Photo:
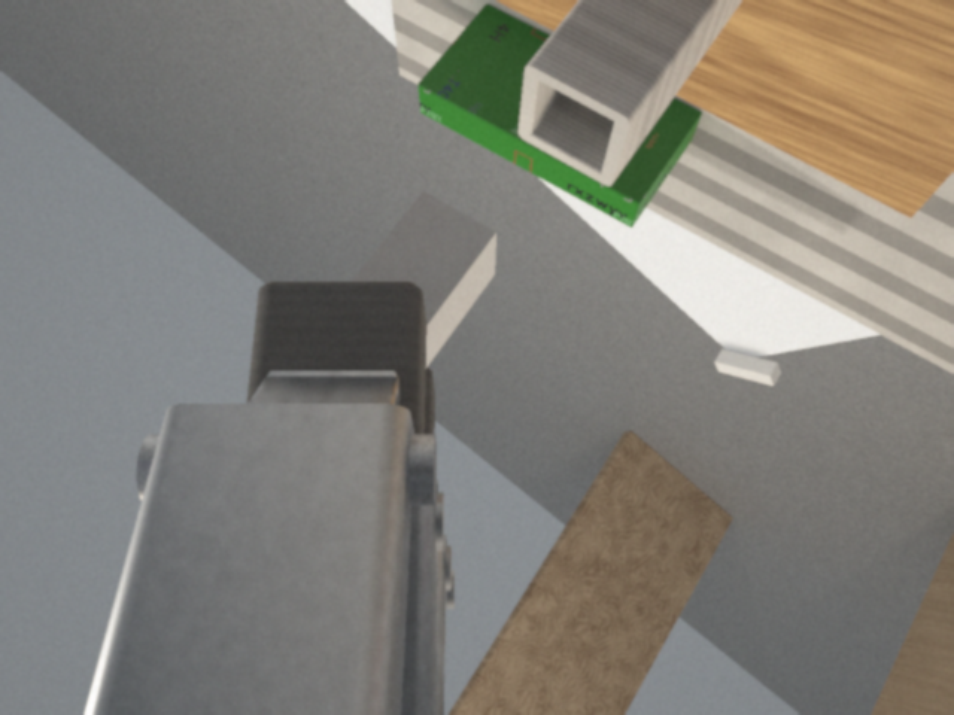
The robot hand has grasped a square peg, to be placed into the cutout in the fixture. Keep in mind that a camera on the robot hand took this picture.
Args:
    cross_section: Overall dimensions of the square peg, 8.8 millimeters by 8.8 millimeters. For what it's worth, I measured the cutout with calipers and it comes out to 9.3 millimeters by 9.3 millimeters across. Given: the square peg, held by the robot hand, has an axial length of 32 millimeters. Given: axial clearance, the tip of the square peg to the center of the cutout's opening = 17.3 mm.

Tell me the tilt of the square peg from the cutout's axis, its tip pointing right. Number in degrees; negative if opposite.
0

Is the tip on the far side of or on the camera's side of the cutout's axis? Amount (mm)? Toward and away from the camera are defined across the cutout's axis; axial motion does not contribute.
Far side, 1.6 mm

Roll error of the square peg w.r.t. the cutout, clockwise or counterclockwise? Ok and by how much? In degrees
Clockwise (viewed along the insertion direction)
Counterclockwise, 1°

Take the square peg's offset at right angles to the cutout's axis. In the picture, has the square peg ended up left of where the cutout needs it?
Yes

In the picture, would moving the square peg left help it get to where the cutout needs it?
No

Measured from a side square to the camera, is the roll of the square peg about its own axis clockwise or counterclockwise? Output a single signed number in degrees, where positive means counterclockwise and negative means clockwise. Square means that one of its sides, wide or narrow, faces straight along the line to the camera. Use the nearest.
19

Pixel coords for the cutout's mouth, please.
(570, 128)

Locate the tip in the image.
(460, 234)

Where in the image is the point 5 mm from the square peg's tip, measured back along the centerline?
(433, 269)

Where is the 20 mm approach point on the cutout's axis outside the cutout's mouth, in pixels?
(468, 263)

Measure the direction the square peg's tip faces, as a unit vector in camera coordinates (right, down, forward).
[0.55, -0.77, 0.32]

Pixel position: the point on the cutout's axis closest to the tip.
(483, 243)

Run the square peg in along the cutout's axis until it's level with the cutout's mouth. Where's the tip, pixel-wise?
(547, 121)

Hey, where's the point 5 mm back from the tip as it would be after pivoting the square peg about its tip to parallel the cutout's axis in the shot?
(433, 269)

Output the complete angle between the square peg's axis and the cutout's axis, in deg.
0°
